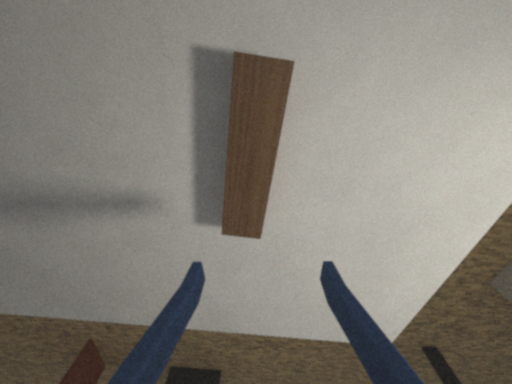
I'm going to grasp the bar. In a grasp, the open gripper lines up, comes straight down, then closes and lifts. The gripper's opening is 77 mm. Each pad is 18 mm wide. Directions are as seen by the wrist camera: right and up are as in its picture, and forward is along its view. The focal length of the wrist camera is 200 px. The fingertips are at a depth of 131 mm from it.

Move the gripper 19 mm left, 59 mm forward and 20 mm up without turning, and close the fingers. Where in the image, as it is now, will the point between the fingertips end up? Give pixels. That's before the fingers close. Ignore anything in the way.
[240, 226]

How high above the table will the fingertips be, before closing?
27 mm

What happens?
The fingers miss it, and close on air.

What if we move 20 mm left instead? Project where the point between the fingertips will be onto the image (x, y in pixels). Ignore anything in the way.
[231, 271]

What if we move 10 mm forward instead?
[261, 265]

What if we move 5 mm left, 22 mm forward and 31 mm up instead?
[254, 219]

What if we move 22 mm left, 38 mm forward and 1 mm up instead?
[234, 251]

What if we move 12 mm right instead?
[280, 271]

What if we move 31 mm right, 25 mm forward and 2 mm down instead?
[300, 260]

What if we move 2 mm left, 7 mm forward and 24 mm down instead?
[258, 301]

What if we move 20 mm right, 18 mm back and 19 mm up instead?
[298, 249]
